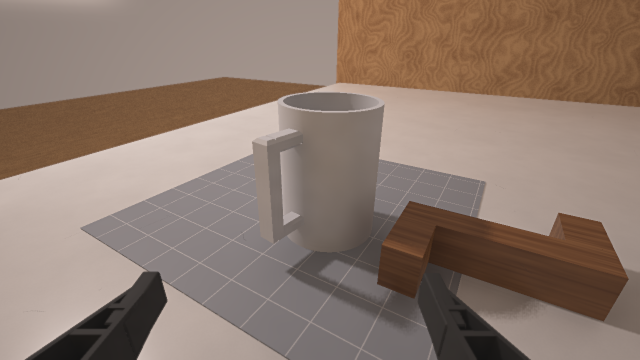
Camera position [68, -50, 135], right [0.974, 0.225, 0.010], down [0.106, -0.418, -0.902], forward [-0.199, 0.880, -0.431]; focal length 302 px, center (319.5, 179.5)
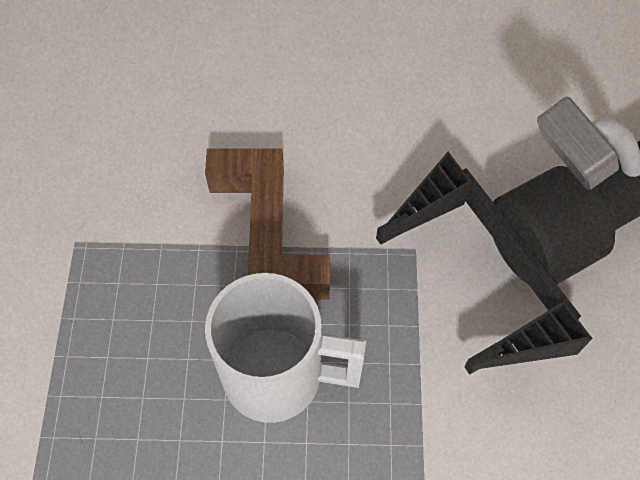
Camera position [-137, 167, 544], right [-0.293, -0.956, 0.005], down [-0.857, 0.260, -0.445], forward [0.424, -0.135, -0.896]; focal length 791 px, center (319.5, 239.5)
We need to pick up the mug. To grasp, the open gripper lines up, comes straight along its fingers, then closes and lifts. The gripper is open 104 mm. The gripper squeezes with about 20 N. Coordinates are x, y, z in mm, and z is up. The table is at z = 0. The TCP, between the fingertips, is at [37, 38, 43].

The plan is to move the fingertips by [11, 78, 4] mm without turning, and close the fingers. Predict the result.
A finger hits the mug on the way in.

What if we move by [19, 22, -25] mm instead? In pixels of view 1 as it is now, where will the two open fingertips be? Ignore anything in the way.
[239, 299] and [449, 300]

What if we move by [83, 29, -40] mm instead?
[368, 333] and [578, 334]

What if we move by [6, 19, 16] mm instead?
[197, 229] and [435, 231]

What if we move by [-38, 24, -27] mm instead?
[144, 278] and [336, 279]
